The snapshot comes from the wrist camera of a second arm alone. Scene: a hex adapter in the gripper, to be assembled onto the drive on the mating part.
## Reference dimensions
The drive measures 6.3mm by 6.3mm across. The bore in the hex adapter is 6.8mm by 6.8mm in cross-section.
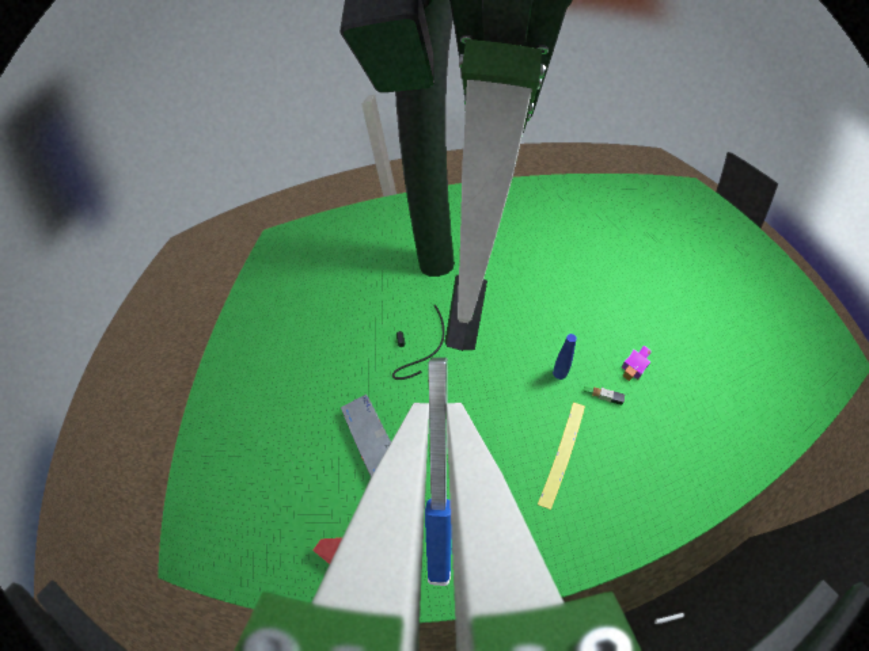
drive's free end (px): (438, 359)
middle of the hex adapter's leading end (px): (459, 346)
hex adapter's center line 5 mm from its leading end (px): (461, 334)
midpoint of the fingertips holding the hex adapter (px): (465, 317)
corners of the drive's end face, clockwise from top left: (432, 356), (446, 357), (444, 361), (429, 361)
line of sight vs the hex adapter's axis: 75°
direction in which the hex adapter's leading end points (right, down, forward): [-0.15, 0.96, 0.23]
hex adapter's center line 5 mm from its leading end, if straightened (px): (459, 334)
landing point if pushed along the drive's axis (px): (459, 348)
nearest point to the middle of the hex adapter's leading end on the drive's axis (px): (438, 356)

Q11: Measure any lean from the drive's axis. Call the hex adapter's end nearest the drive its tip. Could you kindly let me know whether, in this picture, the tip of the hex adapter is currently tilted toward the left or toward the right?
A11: The tip is tilted toward the left.

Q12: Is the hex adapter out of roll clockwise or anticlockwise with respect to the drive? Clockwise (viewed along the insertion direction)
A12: clockwise

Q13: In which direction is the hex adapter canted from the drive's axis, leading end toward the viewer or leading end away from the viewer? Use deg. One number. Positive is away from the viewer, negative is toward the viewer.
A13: +1

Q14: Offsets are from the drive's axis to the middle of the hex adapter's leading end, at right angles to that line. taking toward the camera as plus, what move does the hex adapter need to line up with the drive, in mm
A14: +14.3 mm

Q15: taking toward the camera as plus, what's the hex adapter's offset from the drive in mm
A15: -14.3 mm
